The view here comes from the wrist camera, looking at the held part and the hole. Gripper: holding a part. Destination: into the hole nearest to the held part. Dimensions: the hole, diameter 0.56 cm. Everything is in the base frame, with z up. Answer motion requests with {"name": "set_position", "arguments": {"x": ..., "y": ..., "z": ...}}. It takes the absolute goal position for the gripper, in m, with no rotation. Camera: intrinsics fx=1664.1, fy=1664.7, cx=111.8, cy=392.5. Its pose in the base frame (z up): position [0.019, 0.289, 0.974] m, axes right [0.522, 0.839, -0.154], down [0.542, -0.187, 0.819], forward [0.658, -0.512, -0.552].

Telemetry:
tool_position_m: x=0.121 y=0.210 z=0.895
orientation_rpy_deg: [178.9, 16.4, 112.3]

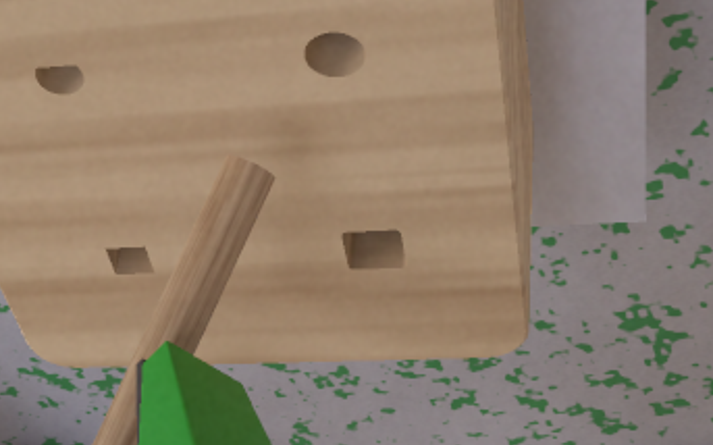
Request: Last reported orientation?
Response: [178.9, 16.4, 112.3]
